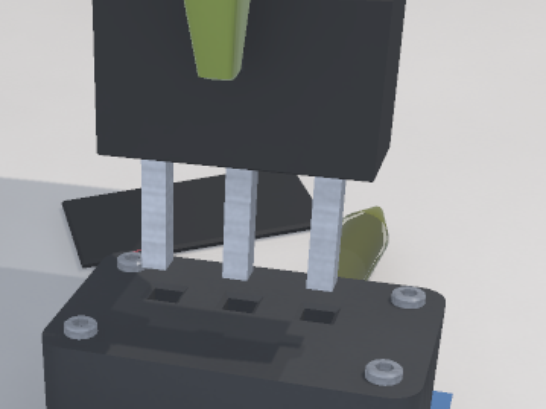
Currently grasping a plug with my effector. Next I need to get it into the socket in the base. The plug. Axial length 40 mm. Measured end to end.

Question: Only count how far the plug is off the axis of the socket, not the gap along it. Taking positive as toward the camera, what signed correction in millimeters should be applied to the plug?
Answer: -9.5 mm
